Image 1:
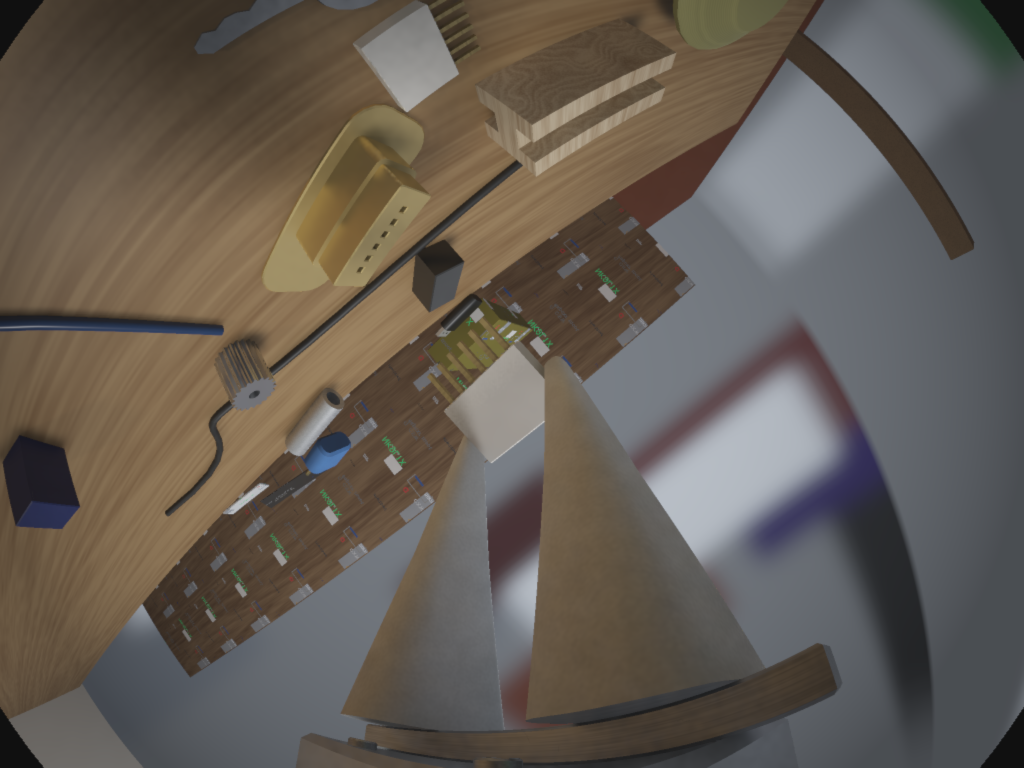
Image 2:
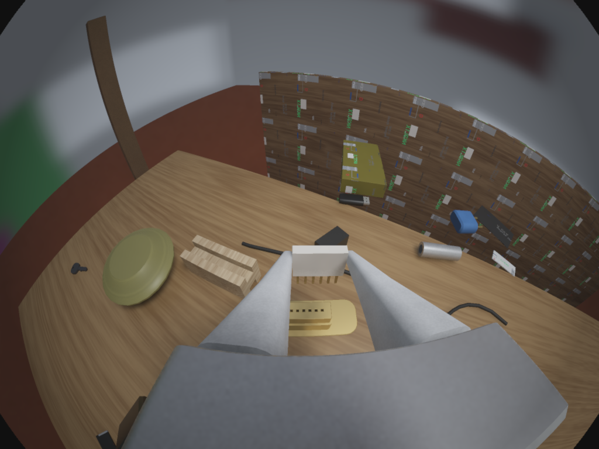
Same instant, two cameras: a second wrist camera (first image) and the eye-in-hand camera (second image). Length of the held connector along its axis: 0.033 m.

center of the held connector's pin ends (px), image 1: [453, 348]
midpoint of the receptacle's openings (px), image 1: [380, 240]
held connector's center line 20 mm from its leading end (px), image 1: [498, 398]
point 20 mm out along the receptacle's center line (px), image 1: [414, 282]
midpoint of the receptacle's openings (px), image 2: [306, 310]
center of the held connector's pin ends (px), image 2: [316, 282]
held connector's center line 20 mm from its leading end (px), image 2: [318, 264]
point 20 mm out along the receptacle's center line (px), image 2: [307, 301]
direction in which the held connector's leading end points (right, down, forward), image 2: [0.00, 0.76, 0.65]
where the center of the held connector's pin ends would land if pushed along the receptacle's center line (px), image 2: [313, 305]
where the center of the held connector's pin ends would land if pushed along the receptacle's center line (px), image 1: [380, 254]
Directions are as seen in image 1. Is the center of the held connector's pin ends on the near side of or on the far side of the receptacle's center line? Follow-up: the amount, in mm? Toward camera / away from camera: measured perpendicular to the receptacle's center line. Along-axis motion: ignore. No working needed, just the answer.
6.4 mm to the far side
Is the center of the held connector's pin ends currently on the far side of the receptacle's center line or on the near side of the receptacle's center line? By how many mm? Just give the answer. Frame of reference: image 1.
6.4 mm to the far side
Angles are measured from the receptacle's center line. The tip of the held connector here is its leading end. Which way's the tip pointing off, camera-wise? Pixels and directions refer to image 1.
Toward the camera.
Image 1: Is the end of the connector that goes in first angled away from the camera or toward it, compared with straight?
toward
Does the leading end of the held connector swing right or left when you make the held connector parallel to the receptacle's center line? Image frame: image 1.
right
